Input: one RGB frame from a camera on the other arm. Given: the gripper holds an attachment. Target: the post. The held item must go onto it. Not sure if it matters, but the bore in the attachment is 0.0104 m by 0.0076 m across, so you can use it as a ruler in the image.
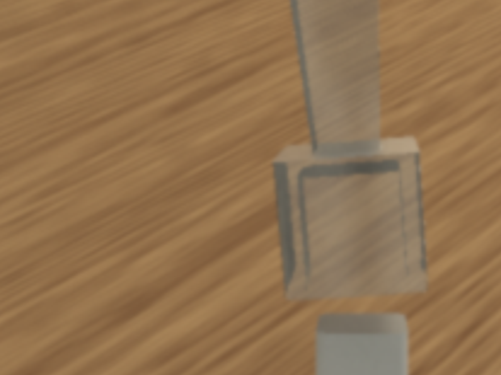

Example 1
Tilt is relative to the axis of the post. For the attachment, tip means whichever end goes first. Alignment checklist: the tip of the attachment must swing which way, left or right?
left
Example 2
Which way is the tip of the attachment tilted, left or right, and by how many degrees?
Right, 4 degrees
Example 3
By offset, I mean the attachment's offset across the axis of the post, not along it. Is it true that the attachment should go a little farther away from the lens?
Yes
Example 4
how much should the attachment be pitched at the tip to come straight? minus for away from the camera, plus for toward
+5°
